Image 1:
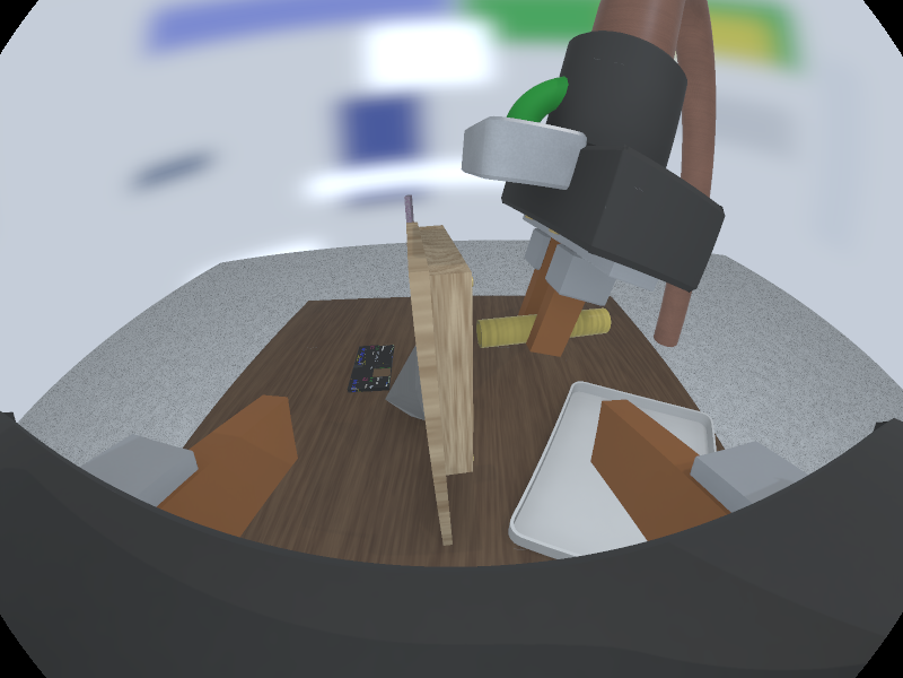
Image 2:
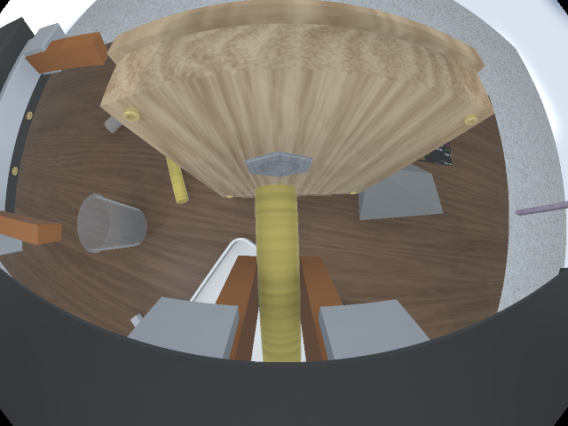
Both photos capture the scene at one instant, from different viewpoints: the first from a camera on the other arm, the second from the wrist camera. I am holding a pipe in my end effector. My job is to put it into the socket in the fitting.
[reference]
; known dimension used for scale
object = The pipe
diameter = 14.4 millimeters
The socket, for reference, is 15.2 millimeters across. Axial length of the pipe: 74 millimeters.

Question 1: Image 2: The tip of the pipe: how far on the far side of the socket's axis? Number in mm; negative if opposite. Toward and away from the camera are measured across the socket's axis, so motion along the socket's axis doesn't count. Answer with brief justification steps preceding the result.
Image 2: tip at (275, 189), socket at (279, 167)
Image 1: tip at (479, 334), socket at (461, 340)
Let g be the gap along the axis, d the offset away from image 2's camera, and s the offset to the right in image 2
s ≈ -1.4 mm
In image 2 it looks 7.5 mm out along the axis: 0.95 g + 0.31 d = 7.5
In image 1 it looks -2.1 mm across the axis (down is positive): 0.86 d - 0.51 s = -2.1
Solving: g = 9.0 mm, d = -3.3 mm
Answer: -3.3
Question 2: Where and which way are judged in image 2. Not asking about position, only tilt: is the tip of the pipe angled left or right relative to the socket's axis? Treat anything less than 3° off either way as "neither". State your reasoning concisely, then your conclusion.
Tip at (275, 189)
50 mm back along its center line: (280, 330)
If it were straight, that would be at (280, 330)
The difference has a component of 0.0 px right
At about 2.82 px/mm, that's 0.0 / 2.82 = 0.0 mm
Its tail end leans asin(0.0 / 50) = 0° that way
Answer: neither
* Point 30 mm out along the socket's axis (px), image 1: (517, 333)
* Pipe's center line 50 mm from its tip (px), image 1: (568, 324)
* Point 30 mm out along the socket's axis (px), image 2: (281, 250)
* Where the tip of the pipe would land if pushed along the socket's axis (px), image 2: (275, 164)
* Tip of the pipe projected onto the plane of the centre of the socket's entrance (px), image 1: (461, 335)
